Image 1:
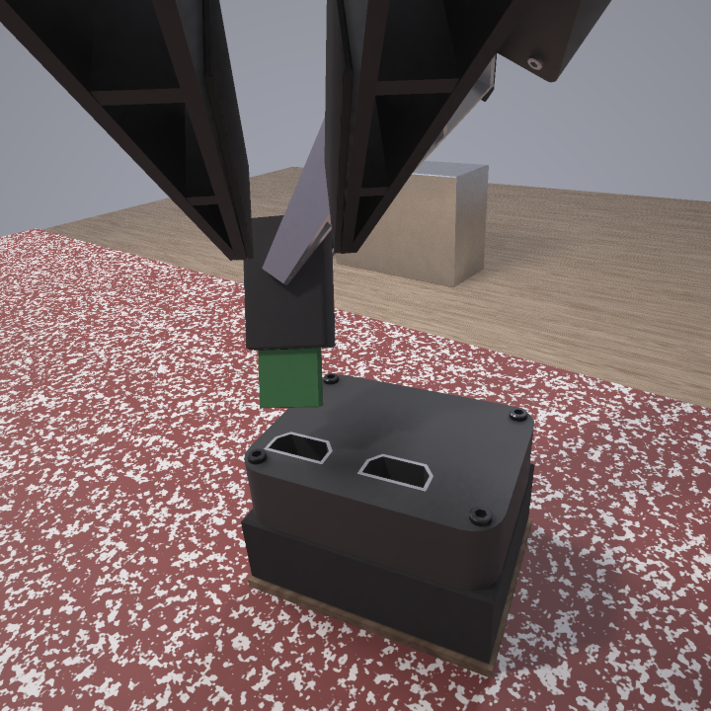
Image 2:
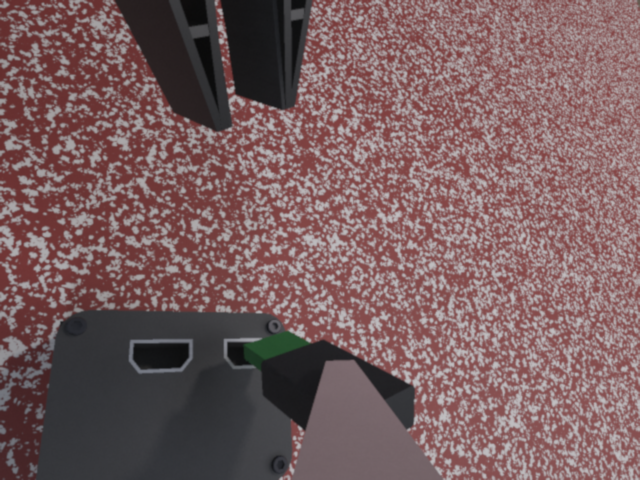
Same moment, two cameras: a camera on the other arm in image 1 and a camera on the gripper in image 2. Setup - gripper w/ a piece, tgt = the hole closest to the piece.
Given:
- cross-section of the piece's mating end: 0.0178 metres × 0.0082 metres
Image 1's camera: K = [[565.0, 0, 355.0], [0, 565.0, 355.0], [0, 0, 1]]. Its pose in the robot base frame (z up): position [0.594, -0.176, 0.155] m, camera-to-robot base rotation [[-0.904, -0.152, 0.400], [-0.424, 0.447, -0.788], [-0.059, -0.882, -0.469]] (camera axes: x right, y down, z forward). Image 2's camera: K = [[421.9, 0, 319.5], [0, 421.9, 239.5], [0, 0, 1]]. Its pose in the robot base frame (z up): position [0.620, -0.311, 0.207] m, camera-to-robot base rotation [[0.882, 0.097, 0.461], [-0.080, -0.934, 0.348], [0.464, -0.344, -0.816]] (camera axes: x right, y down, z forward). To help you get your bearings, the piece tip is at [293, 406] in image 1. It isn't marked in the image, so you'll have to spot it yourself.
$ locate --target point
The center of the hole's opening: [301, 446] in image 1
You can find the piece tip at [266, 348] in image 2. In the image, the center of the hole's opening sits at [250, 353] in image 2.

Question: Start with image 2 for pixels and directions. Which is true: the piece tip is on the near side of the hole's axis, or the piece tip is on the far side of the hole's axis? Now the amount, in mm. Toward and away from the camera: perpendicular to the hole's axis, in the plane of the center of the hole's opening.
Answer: Far side, 1 mm
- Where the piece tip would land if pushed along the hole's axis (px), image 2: [253, 353]
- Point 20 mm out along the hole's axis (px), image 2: [270, 345]
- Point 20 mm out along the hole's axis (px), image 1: [293, 390]
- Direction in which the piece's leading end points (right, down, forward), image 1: [0.03, 1.00, -0.02]
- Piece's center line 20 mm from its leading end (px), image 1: [291, 339]
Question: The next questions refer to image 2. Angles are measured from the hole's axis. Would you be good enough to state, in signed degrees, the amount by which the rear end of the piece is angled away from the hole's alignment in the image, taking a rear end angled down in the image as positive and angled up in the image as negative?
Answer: +29.0°
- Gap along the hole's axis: 14 mm
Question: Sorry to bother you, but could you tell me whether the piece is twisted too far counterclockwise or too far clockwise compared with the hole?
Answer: Counterclockwise
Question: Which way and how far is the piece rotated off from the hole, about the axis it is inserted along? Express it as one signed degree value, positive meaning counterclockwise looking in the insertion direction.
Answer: +14.9°
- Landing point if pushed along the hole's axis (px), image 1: [298, 445]
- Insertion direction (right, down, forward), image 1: [0.06, 0.88, 0.47]
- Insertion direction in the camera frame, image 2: [-0.46, 0.34, 0.82]
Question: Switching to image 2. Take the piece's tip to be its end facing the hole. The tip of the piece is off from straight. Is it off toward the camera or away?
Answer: toward
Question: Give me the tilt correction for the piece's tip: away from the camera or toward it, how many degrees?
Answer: Away from the camera, 3.0°
